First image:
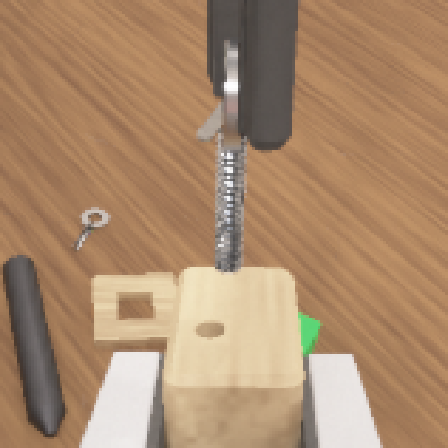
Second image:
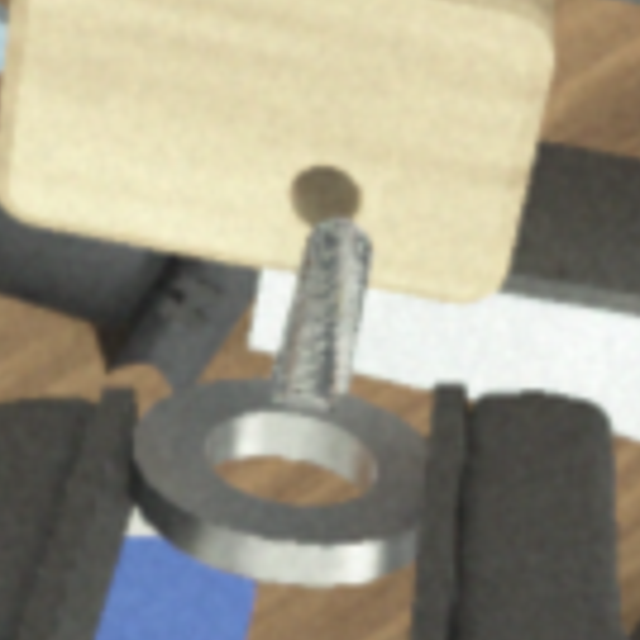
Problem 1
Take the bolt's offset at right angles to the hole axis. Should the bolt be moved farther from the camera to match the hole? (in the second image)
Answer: Yes
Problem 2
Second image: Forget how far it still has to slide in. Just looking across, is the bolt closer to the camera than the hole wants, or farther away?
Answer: closer
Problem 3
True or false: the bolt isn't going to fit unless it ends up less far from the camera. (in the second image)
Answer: False
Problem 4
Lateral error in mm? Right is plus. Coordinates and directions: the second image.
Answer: 1 mm
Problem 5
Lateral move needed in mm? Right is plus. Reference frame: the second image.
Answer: -1 mm
